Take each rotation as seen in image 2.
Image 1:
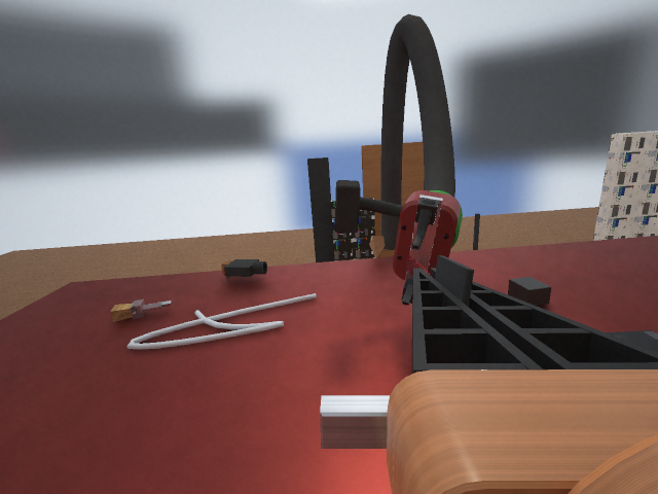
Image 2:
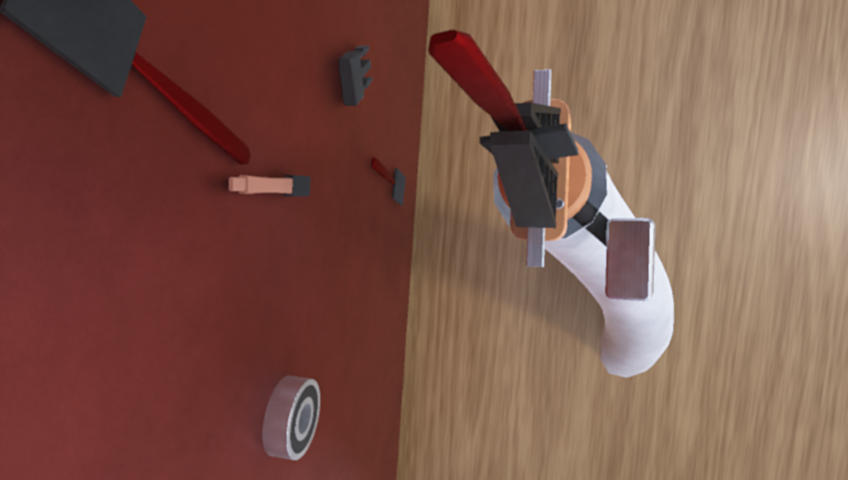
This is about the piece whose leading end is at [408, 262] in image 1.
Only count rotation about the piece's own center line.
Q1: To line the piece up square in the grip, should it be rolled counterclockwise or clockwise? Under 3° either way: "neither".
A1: Clockwise
